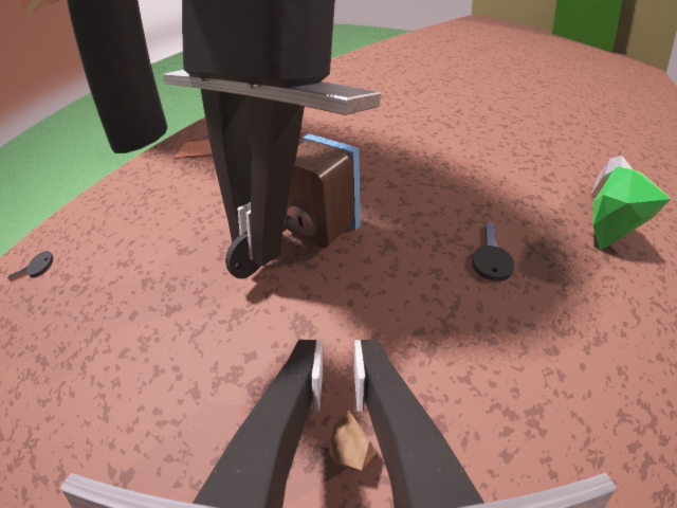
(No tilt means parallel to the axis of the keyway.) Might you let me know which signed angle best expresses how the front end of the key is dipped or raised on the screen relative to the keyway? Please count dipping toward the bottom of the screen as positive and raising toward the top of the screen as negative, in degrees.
+2°
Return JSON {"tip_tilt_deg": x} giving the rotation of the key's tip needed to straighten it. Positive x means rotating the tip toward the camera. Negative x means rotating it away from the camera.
{"tip_tilt_deg": -2}
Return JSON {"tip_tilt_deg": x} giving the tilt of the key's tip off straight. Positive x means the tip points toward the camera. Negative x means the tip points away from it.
{"tip_tilt_deg": 2}
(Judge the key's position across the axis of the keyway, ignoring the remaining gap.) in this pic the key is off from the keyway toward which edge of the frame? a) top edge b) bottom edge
a
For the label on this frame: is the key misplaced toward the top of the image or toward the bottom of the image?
Top
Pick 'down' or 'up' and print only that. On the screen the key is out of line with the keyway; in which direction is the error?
up
